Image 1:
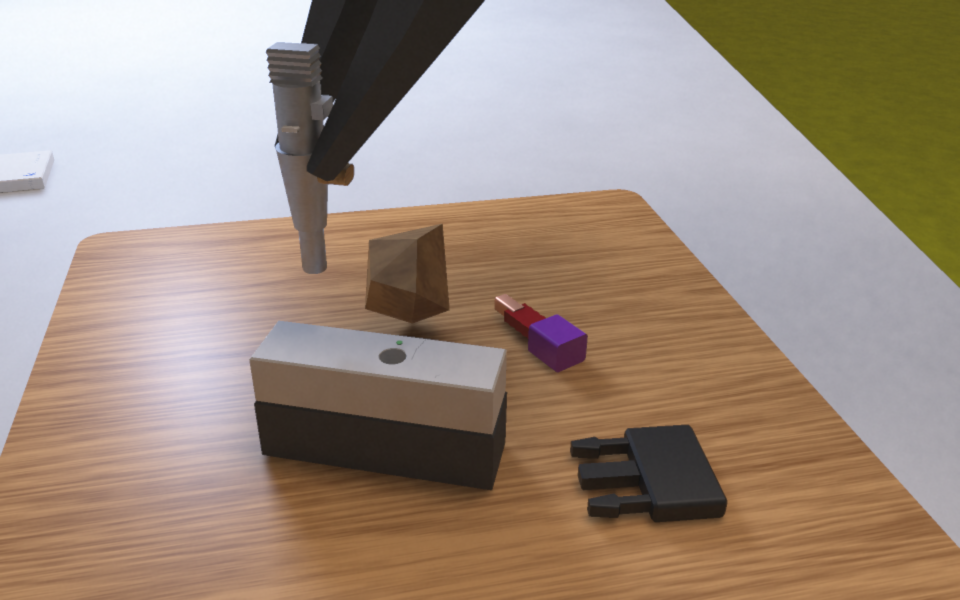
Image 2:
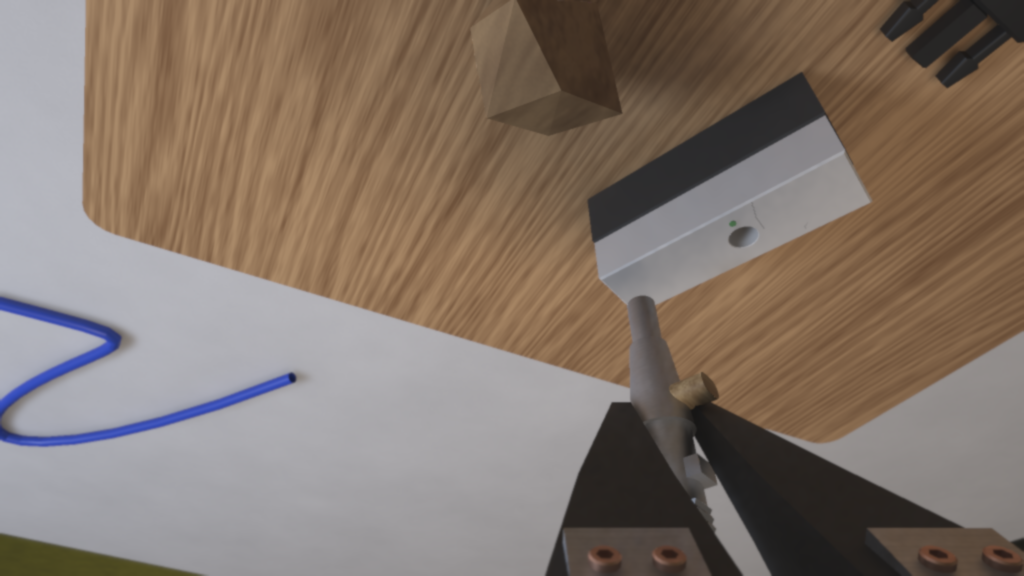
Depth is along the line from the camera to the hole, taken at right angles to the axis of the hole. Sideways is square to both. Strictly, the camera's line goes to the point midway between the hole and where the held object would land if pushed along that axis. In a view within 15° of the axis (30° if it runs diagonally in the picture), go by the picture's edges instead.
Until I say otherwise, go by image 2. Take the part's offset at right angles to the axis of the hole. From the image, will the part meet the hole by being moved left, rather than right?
No
